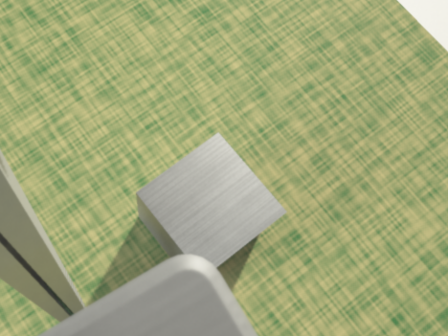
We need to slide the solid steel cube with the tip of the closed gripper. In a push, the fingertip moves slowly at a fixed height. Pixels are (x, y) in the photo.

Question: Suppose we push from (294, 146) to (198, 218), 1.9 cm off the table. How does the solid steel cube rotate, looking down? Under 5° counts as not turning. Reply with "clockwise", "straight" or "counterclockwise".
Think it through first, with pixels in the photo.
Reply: In the photo, it goes mostly left.
The center of mass is at (204, 214).
The push's line passes through the center of mass.
Pushing left, through the center of mass, slides it with almost no turn.
Answer: straight
